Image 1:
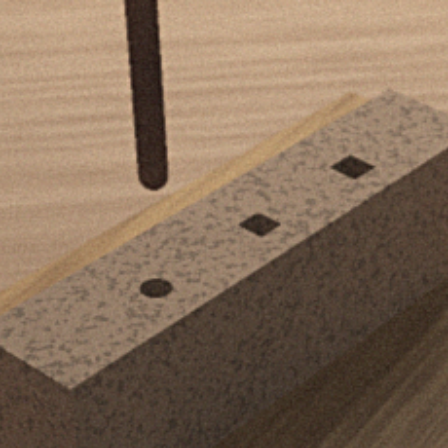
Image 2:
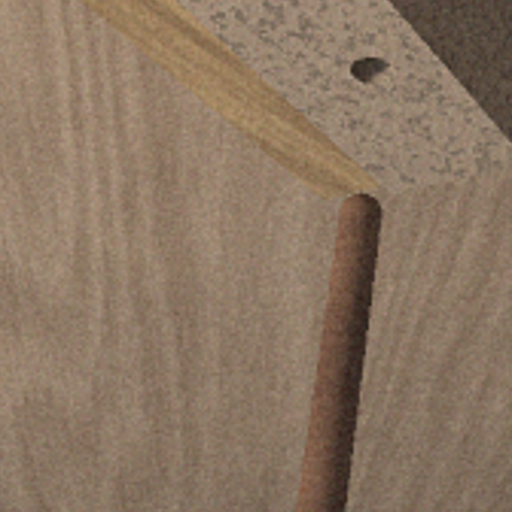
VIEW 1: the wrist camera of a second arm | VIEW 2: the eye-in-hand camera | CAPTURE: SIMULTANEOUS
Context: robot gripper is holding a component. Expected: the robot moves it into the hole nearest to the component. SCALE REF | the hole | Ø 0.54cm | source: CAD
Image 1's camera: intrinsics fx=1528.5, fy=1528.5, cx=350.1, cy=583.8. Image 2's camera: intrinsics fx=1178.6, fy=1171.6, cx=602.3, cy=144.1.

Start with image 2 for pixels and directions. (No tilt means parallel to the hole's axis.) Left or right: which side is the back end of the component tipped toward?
Left
